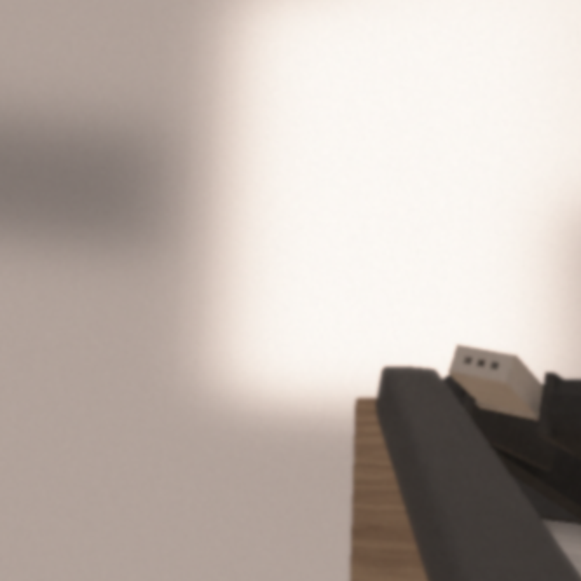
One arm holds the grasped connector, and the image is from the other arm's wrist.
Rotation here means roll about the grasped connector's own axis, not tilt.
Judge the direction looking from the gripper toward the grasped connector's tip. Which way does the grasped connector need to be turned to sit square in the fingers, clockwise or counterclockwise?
clockwise
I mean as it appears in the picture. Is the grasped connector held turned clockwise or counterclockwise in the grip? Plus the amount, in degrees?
clockwise, 7 degrees
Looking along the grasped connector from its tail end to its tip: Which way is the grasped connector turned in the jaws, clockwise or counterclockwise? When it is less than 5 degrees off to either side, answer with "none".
counterclockwise
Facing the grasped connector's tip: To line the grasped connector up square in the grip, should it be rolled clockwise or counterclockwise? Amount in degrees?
counterclockwise, 7 degrees
